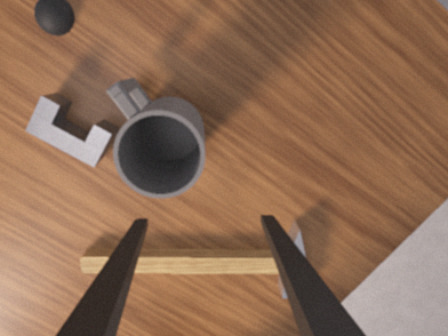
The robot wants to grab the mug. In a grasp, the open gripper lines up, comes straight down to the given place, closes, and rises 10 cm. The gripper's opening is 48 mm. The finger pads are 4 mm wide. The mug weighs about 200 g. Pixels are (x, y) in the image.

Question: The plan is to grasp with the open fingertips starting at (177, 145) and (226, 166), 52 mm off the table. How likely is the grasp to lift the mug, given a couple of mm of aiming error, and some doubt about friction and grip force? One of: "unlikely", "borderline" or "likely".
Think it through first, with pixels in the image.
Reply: Way in: clear.
The fingers overlap it by 42 mm from their tips.
Width at the pads: 2 mm
Once gripped, the pads press on it head-on.
Weight: about 200 g
Center of mass: (162, 133), 39 mm horizontally from the middle of where it's gripped
The pads can hold that.
Answer: likely
